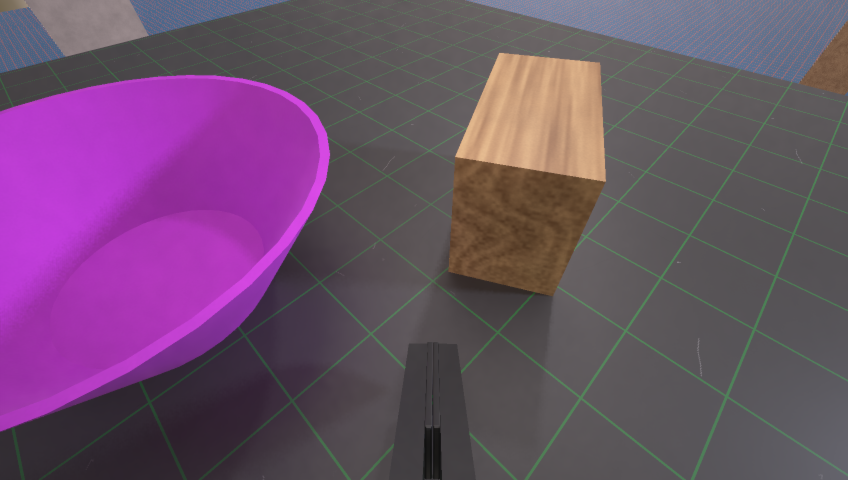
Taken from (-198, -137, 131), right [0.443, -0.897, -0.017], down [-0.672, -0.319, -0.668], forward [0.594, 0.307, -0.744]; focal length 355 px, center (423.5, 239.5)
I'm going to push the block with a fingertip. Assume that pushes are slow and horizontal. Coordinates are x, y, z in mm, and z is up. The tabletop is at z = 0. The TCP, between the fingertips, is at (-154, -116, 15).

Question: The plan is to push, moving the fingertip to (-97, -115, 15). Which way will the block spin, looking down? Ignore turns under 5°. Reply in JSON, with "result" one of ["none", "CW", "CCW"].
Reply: {"result": "none"}

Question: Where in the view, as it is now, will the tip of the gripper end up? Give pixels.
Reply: (487, 244)

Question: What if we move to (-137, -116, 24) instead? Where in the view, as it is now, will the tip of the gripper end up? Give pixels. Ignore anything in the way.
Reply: (453, 307)

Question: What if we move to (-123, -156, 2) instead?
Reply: (561, 348)
